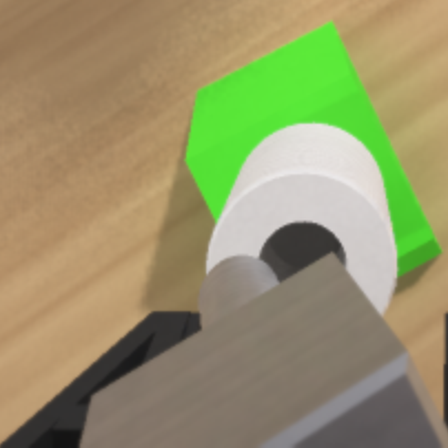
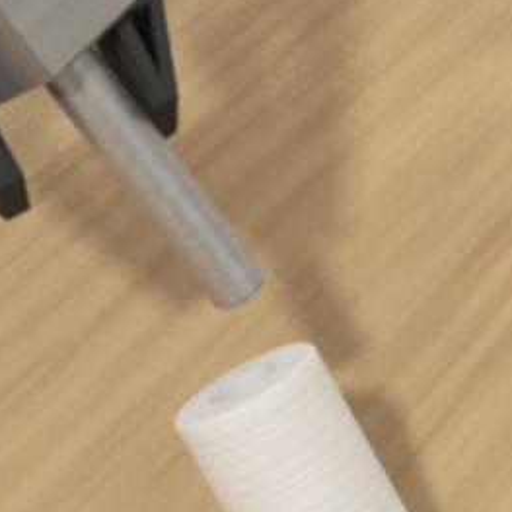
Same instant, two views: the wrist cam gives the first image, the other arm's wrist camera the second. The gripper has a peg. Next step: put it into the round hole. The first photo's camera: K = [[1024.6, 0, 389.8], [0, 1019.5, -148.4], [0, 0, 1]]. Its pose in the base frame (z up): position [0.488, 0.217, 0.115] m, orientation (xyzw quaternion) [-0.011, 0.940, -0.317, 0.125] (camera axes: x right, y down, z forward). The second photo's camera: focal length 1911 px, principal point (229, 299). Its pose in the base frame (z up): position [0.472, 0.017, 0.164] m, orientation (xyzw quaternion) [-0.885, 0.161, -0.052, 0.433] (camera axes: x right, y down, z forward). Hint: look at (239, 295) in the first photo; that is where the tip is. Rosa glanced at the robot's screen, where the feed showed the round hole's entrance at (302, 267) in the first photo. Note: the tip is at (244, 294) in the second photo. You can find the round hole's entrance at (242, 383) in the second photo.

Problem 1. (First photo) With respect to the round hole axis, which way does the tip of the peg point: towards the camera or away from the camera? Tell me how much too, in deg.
away, 7°
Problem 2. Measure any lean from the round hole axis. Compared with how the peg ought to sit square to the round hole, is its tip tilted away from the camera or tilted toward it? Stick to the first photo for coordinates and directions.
Away from the camera
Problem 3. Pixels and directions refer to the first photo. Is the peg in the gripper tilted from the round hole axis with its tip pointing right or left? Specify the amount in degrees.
left, 7°
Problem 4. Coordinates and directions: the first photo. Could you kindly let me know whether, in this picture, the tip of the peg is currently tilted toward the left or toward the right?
The tip is tilted toward the left.
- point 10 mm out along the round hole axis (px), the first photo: (298, 299)
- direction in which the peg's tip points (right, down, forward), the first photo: [-0.20, 0.18, 0.96]
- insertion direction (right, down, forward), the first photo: [-0.05, 0.10, 0.99]
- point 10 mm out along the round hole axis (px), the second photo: (203, 314)
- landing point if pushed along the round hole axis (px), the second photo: (281, 360)
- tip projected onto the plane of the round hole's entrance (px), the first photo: (248, 264)
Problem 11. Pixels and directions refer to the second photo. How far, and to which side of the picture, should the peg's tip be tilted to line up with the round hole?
8° to the left
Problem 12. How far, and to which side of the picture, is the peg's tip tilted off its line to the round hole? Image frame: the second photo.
8° to the right
